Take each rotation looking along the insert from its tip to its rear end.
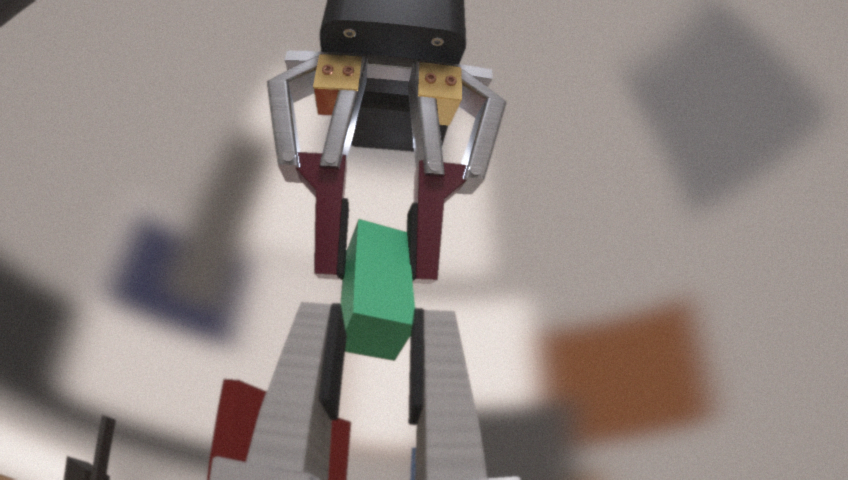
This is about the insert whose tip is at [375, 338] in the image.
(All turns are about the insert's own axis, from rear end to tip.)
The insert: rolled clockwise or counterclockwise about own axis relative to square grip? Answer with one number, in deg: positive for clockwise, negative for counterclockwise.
15
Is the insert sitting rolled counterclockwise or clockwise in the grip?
Clockwise
